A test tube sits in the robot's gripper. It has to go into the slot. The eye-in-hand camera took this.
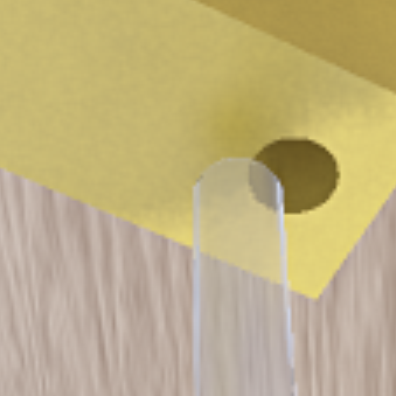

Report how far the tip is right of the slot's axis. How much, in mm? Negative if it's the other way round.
-5.5
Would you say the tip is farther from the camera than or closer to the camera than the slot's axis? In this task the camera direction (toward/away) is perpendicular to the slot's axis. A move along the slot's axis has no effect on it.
closer
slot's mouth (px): [293, 176]
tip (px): [237, 190]
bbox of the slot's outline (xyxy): [247, 137, 338, 213]
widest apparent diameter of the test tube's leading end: 80 px
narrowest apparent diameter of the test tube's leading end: 65 px
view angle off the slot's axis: 35 degrees
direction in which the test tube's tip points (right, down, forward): [-0.06, -0.63, 0.78]
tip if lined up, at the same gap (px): [295, 204]
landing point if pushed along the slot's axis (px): [236, 162]
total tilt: 0 degrees
